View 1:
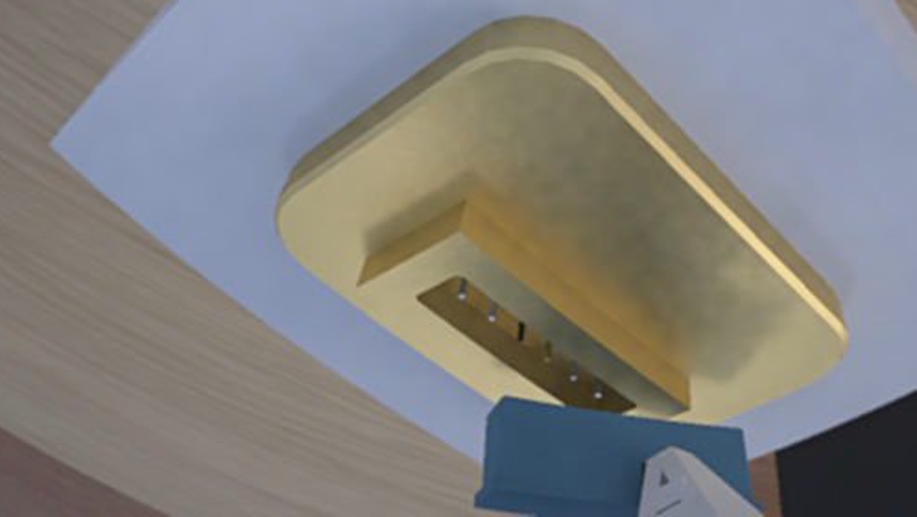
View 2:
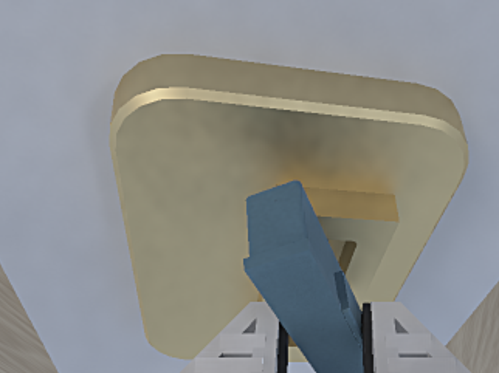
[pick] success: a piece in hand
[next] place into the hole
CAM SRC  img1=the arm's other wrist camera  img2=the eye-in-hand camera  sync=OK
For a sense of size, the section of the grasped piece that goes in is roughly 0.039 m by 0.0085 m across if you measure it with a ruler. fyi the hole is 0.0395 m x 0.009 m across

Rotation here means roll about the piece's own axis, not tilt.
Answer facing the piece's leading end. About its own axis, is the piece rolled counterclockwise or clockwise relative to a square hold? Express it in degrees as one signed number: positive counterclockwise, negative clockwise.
-18
